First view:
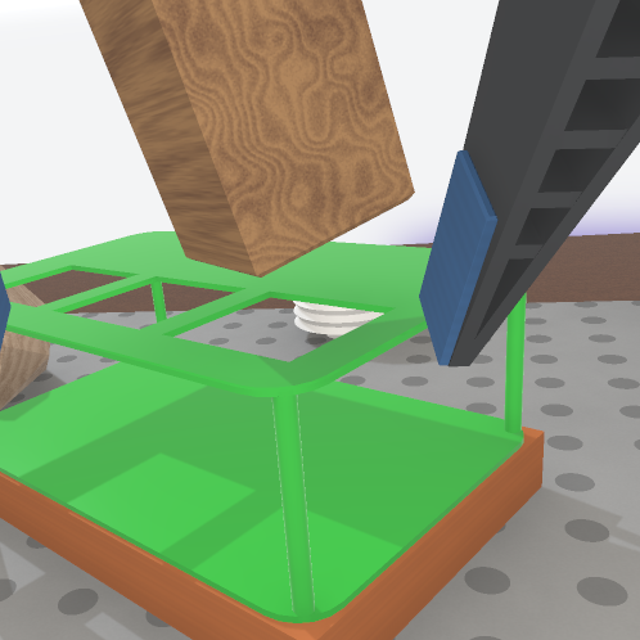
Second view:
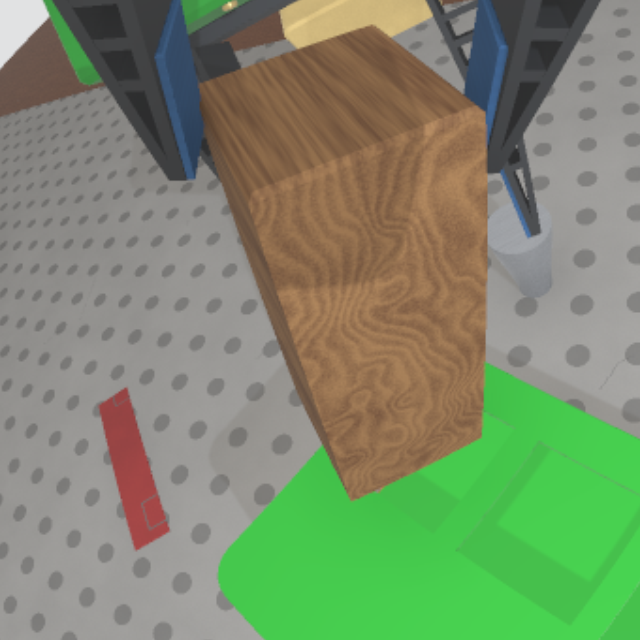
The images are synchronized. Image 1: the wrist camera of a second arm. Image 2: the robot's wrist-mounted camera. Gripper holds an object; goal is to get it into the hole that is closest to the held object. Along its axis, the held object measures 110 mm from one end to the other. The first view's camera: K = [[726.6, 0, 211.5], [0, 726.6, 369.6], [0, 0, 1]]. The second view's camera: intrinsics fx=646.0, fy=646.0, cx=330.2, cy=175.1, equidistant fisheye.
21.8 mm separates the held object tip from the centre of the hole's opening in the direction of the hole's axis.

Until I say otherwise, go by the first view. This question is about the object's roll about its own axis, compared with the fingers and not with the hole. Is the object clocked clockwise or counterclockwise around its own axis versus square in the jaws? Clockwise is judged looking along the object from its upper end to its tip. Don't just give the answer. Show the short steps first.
Across its tip, its midline runs from x=223, y=268 to x=358, y=198
Square in the fingers, that would run from x=216, y=262 to x=371, y=201
So it's rolled about 22° counterclockwise
=> Counterclockwise

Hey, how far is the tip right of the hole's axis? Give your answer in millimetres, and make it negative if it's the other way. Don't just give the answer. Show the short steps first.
Tip at x=293, y=232, hole at x=278, y=321
Gap along the axis ≈ 21.8 mm
Pushed straight in, it lands at x=300, y=321
Its miss has a component of 22.1 px right
Scale that way ≈ 4.11 px/mm
Offset = 22.1 / 4.11 = 5.4 mm
=> 5.4

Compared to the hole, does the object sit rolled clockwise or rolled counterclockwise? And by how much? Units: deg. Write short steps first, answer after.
Across its tip, its midline runs from x=223, y=268 to x=358, y=198
Matched to the hole, that would run from x=241, y=268 to x=338, y=199
So it's rolled about 21° clockwise
=> Clockwise, 21°

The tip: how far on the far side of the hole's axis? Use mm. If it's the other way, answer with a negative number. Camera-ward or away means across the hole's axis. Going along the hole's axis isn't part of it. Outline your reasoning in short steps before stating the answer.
The first view: tip at x=293, y=232, hole at x=278, y=321
The second view: tip at x=386, y=418, hole at x=425, y=448
Let g be the gap along the axis, d the offset away from the first view's camera, and s the offset to the right in the first view
s ≈ 5.4 mm
In the first view it looks 20.2 mm out along the axis: 0.95 g + 0.3 d = 20.2
In the second view it looks 14.3 mm out along the axis: 0.47 g - 0.73 d + 0.49 s = 14.3
Solving: g = 21.9 mm, d = -1.9 mm
=> -1.9

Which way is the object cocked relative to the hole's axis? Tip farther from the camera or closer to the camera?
Farther

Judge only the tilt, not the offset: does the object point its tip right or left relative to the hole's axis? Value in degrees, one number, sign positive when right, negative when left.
14

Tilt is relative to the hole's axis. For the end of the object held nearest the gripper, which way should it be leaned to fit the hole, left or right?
right
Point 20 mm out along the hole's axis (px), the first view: x=270, y=240
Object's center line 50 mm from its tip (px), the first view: x=214, y=8
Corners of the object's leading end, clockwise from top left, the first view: x=193, y=260, x=318, y=196, x=408, y=199, x=260, y=277
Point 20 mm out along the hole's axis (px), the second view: x=405, y=424
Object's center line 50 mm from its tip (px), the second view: x=365, y=313
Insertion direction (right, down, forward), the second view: [0.41, 0.69, 0.60]
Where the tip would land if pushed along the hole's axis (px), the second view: x=409, y=445
